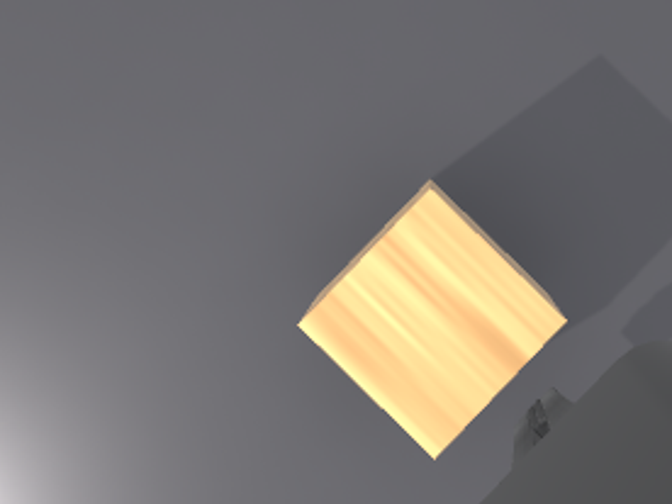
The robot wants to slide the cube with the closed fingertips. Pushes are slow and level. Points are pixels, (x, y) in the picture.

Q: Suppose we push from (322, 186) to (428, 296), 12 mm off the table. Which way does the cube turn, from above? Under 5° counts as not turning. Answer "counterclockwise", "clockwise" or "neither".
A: neither
